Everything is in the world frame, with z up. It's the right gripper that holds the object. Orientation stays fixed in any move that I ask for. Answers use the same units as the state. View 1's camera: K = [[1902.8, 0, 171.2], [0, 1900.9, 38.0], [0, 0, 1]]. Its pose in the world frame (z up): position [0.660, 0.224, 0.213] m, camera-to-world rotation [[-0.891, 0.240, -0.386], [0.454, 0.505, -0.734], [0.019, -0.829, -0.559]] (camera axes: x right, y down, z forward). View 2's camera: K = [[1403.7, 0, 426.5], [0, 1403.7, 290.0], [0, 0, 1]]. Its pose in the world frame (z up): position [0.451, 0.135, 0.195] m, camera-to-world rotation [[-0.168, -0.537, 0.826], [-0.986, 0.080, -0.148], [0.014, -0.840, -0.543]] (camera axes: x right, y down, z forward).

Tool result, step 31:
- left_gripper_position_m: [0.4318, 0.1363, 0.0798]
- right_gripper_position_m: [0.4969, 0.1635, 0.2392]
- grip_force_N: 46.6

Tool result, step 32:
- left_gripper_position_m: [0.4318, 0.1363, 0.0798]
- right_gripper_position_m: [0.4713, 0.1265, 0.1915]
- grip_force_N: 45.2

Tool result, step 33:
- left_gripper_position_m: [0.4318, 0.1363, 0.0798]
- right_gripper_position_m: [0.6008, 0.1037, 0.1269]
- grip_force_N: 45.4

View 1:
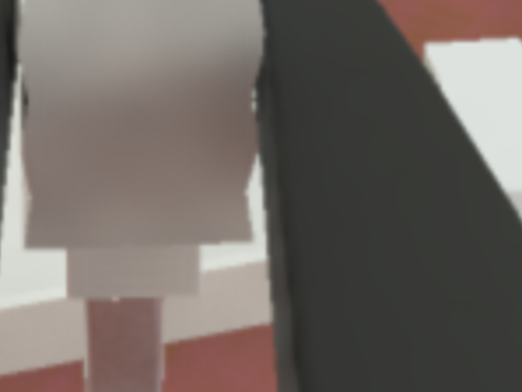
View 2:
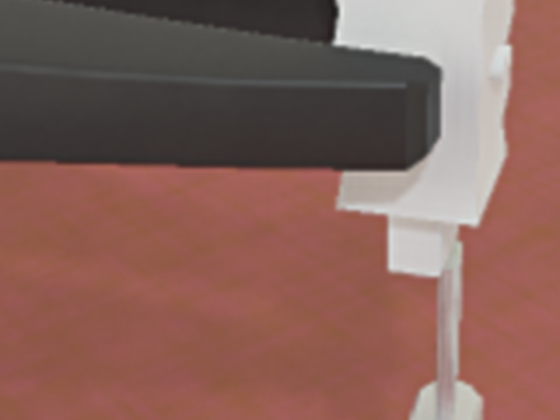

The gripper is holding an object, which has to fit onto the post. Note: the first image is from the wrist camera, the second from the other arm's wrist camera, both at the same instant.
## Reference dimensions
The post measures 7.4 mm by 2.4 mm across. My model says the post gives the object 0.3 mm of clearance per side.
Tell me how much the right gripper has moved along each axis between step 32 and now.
[0.1295, -0.0228, -0.0646]

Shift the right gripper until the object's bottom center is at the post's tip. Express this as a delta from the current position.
[-0.0008, -0.0033, -0.0001]

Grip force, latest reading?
45.4 N
